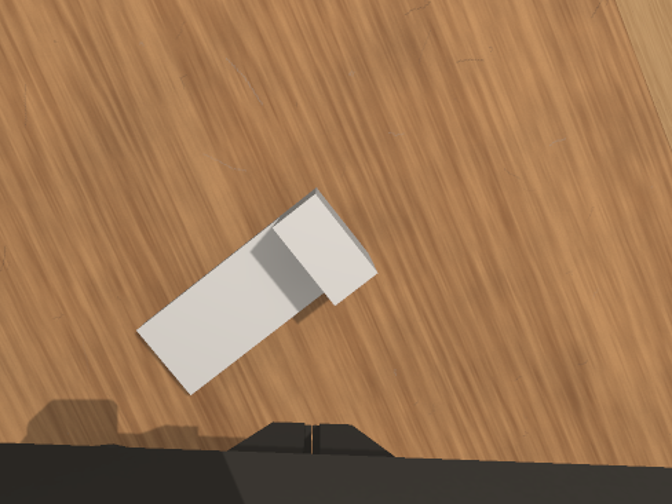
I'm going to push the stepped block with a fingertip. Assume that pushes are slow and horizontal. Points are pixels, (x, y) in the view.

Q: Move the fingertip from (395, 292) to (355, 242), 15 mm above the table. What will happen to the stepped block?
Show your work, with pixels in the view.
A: In the view, it goes mostly up.
The center of mass is at (279, 273).
The push's line passes right of the center of mass.
Pushing up, right of the center of mass, turns it counterclockwise.
Answer: It slides, and turns counterclockwise by about 25° (seen from above).
